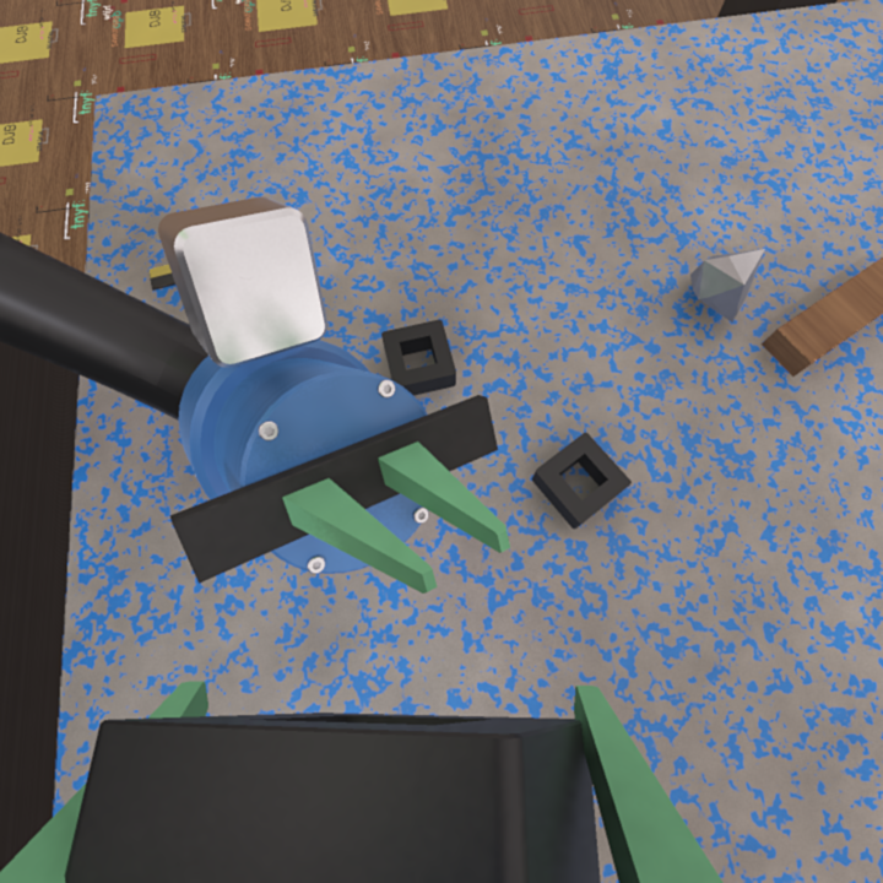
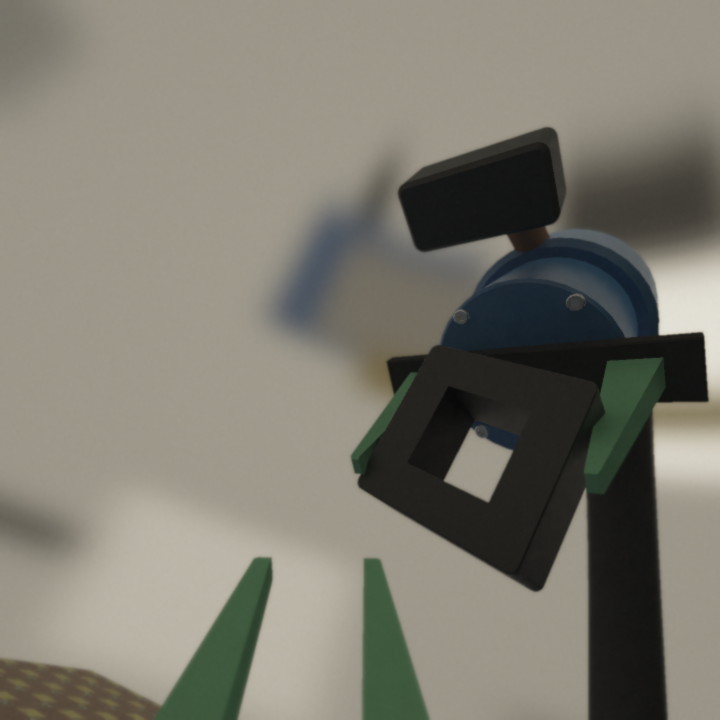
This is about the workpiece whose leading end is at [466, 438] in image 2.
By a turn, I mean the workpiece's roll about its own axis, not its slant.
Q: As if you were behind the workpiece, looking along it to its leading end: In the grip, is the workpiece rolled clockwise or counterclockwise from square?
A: counterclockwise

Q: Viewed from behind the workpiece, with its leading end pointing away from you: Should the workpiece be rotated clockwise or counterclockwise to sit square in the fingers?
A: clockwise

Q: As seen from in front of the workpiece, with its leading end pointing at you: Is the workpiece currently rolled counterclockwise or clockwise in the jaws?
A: clockwise

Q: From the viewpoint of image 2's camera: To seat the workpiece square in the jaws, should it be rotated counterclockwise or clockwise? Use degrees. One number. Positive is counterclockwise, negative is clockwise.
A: 19.6
